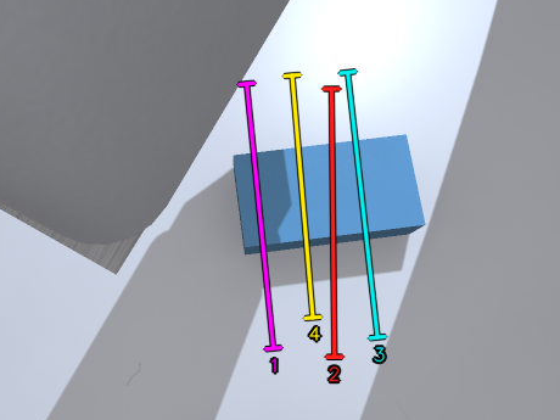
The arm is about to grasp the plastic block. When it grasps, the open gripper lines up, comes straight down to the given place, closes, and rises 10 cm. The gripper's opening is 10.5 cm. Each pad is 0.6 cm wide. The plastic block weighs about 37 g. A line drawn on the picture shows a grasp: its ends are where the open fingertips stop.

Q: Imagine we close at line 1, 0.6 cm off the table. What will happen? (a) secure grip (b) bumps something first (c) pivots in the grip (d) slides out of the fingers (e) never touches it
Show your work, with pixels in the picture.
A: Open fingertips: (246, 83) and (273, 348)
Way in: clear.
The fingers overlap it by 1.2 cm from their tips.
Width at the pads: 3.4 cm
Once gripped, the pads press on it head-on.
Weight: about 37 g
Center of mass: (323, 195), 2.5 cm horizontally from the middle of where it's gripped
The pads can hold that.
Answer: a
